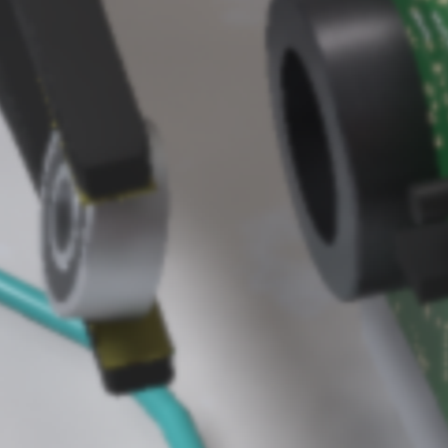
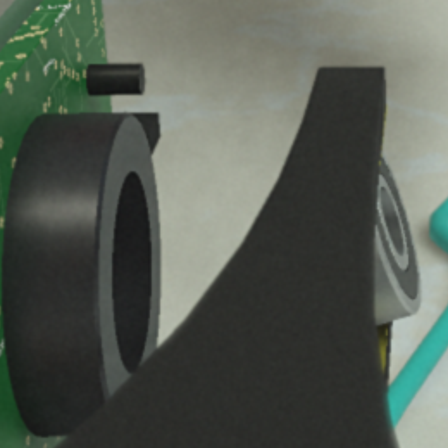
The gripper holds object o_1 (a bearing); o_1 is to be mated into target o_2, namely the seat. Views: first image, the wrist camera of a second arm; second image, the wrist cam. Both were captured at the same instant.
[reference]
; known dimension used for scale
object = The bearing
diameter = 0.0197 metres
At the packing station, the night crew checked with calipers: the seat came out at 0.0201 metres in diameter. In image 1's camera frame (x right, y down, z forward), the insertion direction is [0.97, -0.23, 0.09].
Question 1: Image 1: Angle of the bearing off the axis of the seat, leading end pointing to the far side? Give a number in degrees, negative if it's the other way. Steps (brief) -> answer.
If it were straight, the bearing would be seen about 83° from end-on
It's seen about 74° from end-on
Its back end leans 83 - 74 = 9° to the near side, so its leading end points to the far side
=> 9

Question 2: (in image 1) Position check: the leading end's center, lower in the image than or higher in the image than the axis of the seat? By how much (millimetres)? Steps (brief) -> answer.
Leading end at (139, 219), seat at (308, 147)
Gap along the axis ≈ 18.7 mm
Pushed straight in, it lands at (324, 177)
Its miss has a component of 33.2 px toward the bottom of the picture
Scale that way ≈ 10.2 px/mm
Offset = 33.2 / 10.2 = 3.3 mm
=> 3.3 mm lower

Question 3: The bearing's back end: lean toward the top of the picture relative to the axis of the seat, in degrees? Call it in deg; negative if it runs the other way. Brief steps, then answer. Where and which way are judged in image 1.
Leading end at (139, 219)
10 mm back along its center line: (39, 214)
If it were straight, that would be at (39, 242)
The difference has a component of 26.8 px toward the top of the picture
At about 10.45 px/mm, that's 26.8 / 10.45 = 2.6 mm
Its back end leans asin(2.6 / 10) = 15° that way, so its leading end points toward the bottom of the picture
=> 15

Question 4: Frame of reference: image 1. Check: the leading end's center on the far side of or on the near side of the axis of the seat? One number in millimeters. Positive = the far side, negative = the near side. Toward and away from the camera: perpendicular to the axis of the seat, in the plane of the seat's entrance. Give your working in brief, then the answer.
Image 1: leading end at (139, 219), seat at (308, 147)
Image 2: leading end at (323, 241), seat at (133, 271)
Let g be the gap along the axis, d the offset away from image 1's camera, and s the offset downward in image 1
s ≈ 3.3 mm
In image 1 it looks 17.4 mm out along the axis: 0.98 g + 0.2 d = 17.4
In image 2 it looks -2.6 mm across the axis (down is positive): 0.91 d + 0.42 s = -2.6
Solving: g = 18.6 mm, d = -4.4 mm
=> -4.4
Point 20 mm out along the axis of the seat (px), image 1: (113, 191)
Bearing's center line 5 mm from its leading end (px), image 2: (368, 228)
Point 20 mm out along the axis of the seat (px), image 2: (332, 267)
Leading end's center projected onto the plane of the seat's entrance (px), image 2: (142, 245)

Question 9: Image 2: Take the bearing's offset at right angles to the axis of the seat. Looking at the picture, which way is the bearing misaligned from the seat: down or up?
Up

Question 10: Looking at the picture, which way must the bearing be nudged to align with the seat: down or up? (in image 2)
Down
